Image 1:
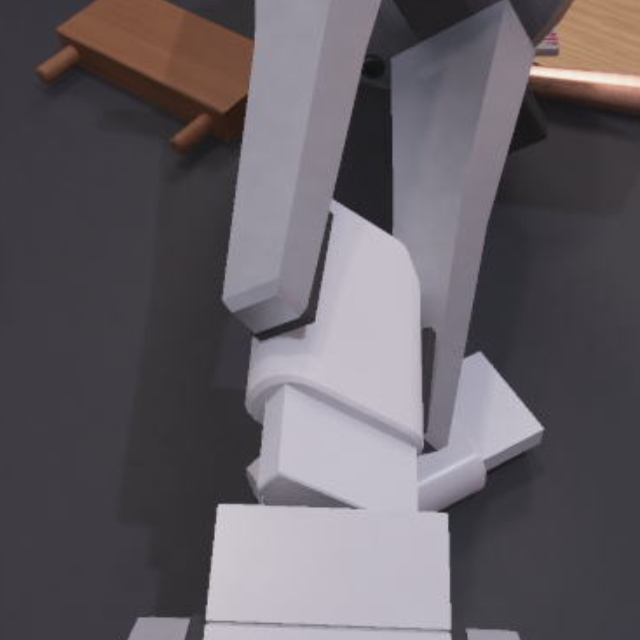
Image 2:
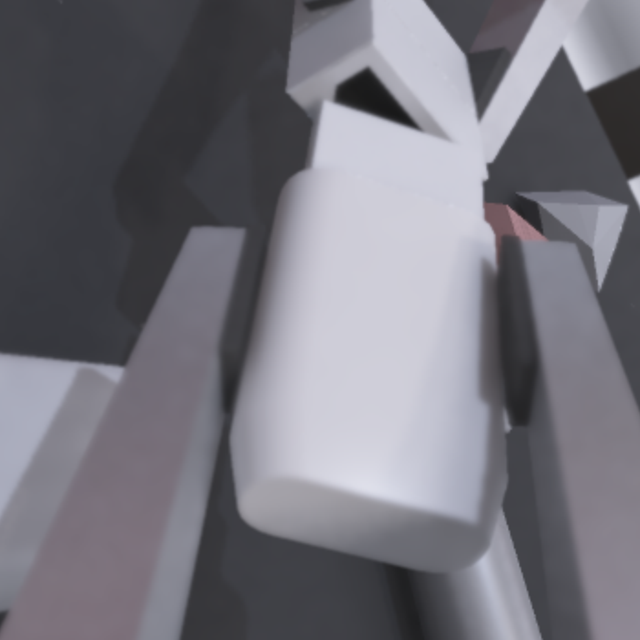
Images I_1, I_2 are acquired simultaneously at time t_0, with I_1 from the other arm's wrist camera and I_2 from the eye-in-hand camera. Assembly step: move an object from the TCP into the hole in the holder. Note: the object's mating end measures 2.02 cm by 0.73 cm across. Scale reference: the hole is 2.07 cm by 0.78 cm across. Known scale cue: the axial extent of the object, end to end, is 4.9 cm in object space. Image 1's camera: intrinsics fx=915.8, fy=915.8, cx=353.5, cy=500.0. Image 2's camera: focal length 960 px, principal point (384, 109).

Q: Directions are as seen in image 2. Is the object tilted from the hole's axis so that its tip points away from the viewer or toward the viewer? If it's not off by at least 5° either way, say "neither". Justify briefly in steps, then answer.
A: If it were straight, the object would be seen about 37° from end-on
It's seen about 40° from end-on
Its back end leans 40 - 37 = 3° away from the viewer, so its tip points toward the viewer
Answer: neither
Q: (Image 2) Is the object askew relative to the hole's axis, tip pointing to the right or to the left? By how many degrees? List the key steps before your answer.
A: Tip at (392, 146)
30 mm back along its center line: (378, 344)
If it were straight, that would be at (403, 333)
The difference has a component of 25.9 px to the left
At about 10.31 px/mm, that's 25.9 / 10.31 = 2.5 mm
Its back end leans asin(2.5 / 30) = 5° that way, so its tip points to the right
Answer: 5° right
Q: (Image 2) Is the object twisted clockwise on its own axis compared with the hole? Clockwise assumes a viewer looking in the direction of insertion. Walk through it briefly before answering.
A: Across its tip, its midline runs from (314, 121) to (468, 171)
Matched to the hole, that would run from (343, 90) to (437, 198)
So it's rolled about 35° anticlockwise
Answer: No
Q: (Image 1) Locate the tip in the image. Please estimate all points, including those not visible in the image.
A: (332, 517)
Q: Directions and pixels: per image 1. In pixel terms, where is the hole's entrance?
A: (332, 531)
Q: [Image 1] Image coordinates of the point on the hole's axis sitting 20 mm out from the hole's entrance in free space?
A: (338, 390)
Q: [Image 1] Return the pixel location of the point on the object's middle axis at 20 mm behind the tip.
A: (338, 387)
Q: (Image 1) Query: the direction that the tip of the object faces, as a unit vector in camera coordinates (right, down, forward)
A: [-0.02, 0.84, -0.55]
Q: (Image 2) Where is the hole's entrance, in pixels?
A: (390, 138)
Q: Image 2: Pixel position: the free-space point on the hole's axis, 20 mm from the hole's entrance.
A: (397, 249)
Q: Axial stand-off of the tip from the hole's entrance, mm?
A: 1.8 mm
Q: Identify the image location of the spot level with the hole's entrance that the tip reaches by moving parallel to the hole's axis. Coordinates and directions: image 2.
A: (392, 138)
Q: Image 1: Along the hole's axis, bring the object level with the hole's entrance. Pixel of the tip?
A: (332, 530)
